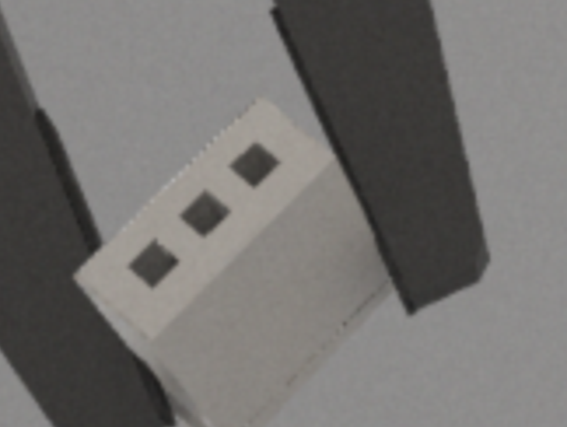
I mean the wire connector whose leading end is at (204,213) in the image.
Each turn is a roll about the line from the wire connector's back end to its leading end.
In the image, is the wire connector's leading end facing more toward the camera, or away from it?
Toward

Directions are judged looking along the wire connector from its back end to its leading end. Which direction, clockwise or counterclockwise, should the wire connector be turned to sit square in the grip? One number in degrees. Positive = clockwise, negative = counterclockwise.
-23

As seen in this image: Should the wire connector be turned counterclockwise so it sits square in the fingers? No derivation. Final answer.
No

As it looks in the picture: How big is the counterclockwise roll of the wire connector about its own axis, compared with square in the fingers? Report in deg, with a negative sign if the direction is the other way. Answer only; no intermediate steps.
23

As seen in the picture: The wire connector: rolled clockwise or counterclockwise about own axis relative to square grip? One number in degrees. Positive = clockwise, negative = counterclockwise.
-23
